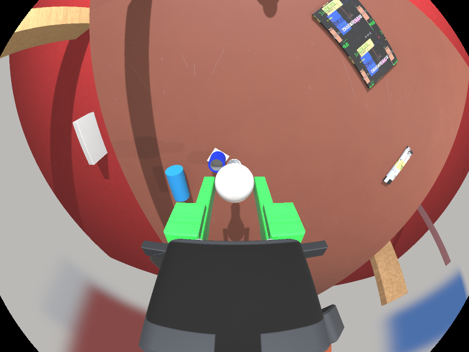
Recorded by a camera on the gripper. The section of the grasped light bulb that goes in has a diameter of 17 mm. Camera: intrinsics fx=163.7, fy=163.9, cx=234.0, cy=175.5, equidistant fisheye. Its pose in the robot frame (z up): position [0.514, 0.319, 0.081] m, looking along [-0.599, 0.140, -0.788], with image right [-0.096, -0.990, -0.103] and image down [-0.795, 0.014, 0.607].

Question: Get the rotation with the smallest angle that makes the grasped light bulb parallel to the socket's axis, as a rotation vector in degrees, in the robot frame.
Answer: [0, 0, 0]
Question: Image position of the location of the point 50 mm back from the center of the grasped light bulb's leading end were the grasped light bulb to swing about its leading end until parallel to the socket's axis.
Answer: (234,190)
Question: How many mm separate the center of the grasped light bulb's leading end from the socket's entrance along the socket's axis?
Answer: Hard to tell at this size: about 27 to 51 mm. A closer look would settle it.
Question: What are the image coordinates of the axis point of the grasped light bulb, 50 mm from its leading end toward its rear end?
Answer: (234,190)
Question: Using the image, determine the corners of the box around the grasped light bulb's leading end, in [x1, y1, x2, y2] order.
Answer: [227, 159, 241, 171]
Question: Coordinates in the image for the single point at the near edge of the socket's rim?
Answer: (217,159)
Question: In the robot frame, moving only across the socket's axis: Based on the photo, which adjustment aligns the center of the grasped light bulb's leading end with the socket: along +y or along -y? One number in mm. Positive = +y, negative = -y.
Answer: 25.6
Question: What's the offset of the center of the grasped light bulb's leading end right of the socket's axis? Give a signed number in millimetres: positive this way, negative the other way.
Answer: 21.9
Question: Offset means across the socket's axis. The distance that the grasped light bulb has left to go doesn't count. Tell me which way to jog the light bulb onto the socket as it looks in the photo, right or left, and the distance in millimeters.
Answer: Left, 21.9 millimeters
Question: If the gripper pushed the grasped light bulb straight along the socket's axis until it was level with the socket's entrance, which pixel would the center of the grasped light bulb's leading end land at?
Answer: (234,153)
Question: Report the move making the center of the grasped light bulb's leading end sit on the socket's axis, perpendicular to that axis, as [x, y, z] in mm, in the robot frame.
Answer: [-14.4, 25.6, 5.3]
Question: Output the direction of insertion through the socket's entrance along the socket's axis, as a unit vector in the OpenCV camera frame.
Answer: [0.00, -0.47, 0.88]
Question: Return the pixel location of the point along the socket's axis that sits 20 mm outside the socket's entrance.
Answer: (215,171)
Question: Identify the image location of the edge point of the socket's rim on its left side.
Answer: (210,164)
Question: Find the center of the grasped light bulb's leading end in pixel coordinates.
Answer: (234,165)
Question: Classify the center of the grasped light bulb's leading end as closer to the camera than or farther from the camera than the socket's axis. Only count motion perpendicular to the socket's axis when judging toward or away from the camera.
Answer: Closer
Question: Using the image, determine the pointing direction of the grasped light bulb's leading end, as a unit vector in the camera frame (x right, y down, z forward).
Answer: [-0.01, -0.47, 0.88]
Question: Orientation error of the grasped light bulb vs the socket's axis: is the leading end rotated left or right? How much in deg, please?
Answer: Left, 0.2 degrees
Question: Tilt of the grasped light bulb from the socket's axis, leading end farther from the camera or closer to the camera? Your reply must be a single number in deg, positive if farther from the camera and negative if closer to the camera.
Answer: 0.0
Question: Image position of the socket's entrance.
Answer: (216,165)
